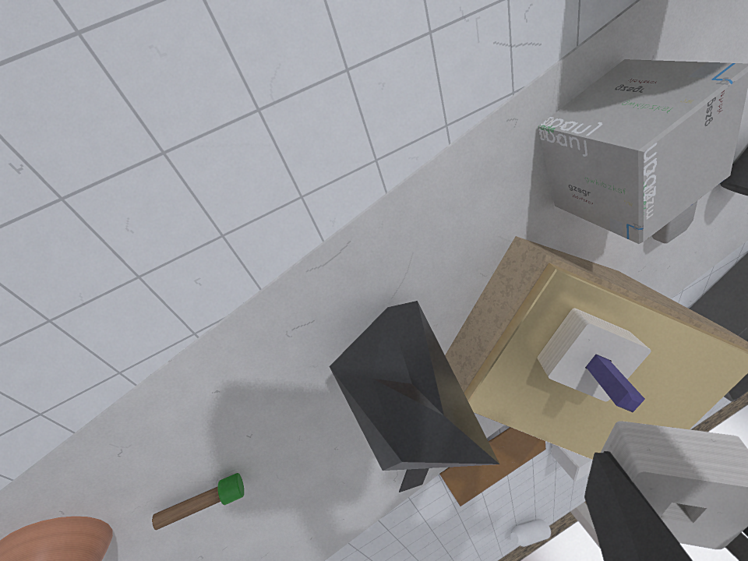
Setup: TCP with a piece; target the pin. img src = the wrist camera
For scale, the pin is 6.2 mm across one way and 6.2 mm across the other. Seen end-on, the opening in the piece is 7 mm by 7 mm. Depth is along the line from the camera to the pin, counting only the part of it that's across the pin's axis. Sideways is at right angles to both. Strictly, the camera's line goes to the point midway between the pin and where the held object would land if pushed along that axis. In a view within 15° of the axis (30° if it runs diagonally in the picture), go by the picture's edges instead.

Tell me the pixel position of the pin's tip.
(633, 405)
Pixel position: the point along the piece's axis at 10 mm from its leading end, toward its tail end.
(675, 498)
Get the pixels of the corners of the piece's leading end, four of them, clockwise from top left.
(616, 419), (741, 435), (691, 495), (585, 478)
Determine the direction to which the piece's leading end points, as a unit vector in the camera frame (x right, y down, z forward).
[0.19, -0.53, 0.83]
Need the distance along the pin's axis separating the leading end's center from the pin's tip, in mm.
23 mm
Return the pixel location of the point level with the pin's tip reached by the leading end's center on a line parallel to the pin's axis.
(610, 400)
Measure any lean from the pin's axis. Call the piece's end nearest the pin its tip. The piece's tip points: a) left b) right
b
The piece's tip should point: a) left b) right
a
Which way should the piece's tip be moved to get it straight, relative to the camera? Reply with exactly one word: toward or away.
away
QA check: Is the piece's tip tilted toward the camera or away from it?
The tip is tilted 4° toward the camera.
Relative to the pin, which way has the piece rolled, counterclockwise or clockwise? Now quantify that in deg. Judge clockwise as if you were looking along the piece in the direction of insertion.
counterclockwise, 23°
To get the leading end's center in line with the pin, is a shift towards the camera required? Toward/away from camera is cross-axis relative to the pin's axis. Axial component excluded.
no
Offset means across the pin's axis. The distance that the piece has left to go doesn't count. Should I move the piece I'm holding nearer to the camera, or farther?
I should move it farther.
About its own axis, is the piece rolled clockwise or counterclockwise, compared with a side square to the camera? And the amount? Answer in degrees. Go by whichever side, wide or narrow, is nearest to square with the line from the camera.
clockwise, 33°
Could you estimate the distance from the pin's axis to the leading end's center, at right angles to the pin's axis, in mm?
8 mm
